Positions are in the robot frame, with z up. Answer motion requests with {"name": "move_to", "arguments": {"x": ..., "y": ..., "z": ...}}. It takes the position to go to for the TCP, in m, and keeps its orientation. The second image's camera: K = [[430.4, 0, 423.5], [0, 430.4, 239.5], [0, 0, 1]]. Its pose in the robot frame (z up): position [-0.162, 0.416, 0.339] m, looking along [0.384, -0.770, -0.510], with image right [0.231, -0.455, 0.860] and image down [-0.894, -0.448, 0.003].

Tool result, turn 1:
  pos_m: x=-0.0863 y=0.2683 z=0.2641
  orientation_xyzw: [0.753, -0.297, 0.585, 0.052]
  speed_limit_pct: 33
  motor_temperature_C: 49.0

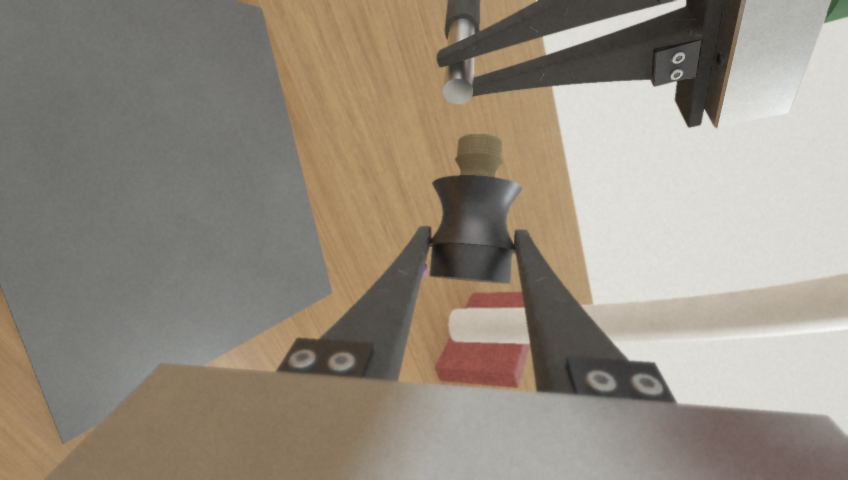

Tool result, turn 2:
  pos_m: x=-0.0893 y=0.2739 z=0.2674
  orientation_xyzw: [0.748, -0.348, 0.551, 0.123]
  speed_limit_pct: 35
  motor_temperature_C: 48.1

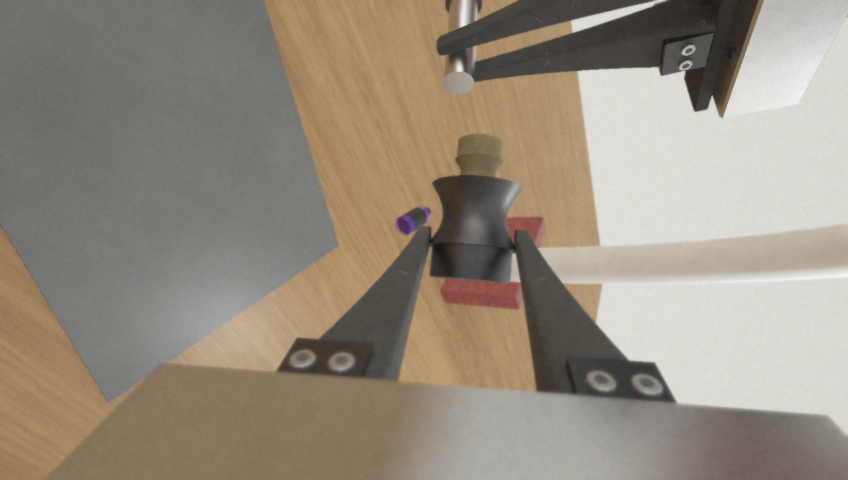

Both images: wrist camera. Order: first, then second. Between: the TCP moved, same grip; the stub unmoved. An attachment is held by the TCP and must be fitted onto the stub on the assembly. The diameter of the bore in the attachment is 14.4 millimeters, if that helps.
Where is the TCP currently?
x=-0.0893 y=0.2739 z=0.2674
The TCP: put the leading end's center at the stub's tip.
{"name": "move_to", "arguments": {"x": -0.0635, "y": 0.2829, "z": 0.2558}}
